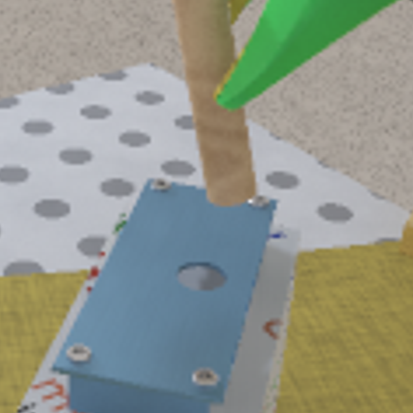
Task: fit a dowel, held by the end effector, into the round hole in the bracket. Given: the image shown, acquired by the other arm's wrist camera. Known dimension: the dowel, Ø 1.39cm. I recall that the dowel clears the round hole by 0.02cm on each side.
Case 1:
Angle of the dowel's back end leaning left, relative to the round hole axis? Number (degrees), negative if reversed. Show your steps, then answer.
Tip at [232, 192]
50 mm back along its center line: [203, 20]
If it were straight, that would be at [250, 20]
The difference has a component of 46.4 px left
At about 3.98 px/mm, that's 46.4 / 3.98 = 11.7 mm
Its back end leans asin(11.7 / 50) = 14° that way, so its tip points right
So: 14

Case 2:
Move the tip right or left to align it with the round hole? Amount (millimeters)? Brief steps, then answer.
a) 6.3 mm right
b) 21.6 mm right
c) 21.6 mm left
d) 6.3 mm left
Tip at [232, 192], round hole at [201, 275]
Gap along the axis ≈ 26.0 mm
Pushed straight in, it lands at [224, 271]
Its miss has a component of 22.1 px right
Scale that way ≈ 3.53 px/mm
Offset = 22.1 / 3.53 = 6.3 mm
So: d
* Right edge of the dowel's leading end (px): [257, 190]
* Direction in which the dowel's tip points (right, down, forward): [0.13, 0.90, 0.42]
